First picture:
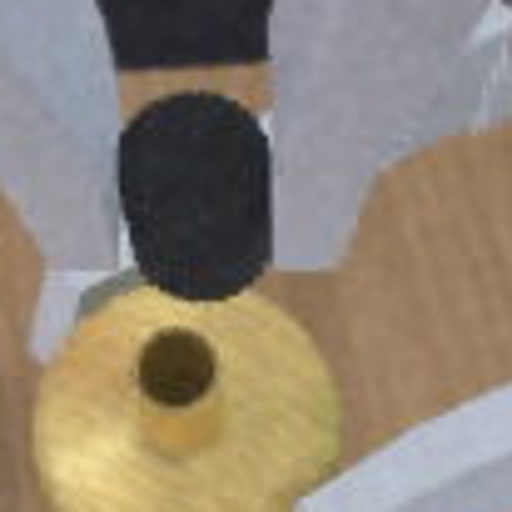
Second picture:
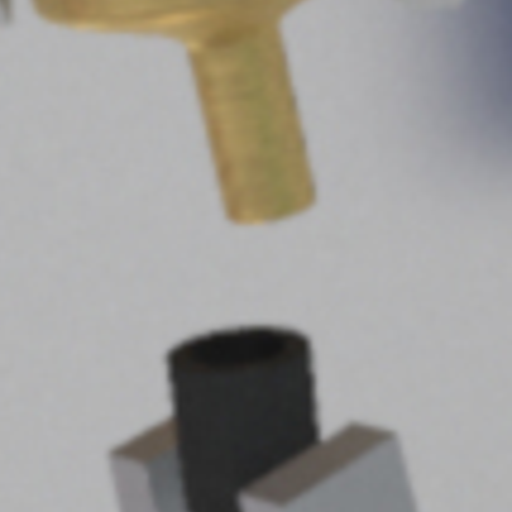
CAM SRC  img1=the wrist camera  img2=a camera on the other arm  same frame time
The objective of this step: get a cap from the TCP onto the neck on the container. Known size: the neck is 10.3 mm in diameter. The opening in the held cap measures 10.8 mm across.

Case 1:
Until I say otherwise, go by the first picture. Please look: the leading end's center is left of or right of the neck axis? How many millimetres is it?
right, 4.9 mm
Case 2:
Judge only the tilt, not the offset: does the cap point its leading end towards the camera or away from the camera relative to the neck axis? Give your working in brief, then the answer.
If it were straight, the cap would be seen about 20° from end-on
It's seen about 27° from end-on
Its tail end leans 27 - 20 = 7° away from the camera, so its leading end points towards the camera
Answer: towards
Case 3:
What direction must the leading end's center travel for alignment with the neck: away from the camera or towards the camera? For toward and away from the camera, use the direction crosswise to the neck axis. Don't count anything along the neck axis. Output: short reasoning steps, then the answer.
The first picture: leading end at (202, 237), neck at (175, 370)
The second picture: leading end at (238, 348), neck at (271, 208)
Let g be the gap along the axis, d the offset away from the first picture's camera, and s the offset to the right in the first picture
s ≈ 4.9 mm
In the first picture it looks 13.4 mm out along the axis: 0.27 g + 0.96 d - 0.04 s = 13.4
In the second picture it looks 13.8 mm out along the axis: 0.95 g + 0.16 d + 0.25 s = 13.8
Solving: g = 11.4 mm, d = 11.0 mm
Answer: towards
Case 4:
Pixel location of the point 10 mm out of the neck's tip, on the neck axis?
(171, 344)
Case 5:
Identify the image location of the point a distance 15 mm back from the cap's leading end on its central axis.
(194, 170)
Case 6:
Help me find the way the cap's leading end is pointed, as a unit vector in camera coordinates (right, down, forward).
[0.14, 0.35, 0.93]
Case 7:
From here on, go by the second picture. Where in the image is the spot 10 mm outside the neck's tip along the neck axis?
(289, 291)
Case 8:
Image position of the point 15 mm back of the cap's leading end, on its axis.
(252, 478)
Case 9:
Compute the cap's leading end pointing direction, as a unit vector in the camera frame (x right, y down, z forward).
[-0.13, -0.97, -0.22]
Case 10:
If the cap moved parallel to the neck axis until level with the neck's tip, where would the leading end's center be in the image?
(215, 250)
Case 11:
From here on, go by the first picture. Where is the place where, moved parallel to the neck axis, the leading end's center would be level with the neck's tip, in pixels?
(206, 271)
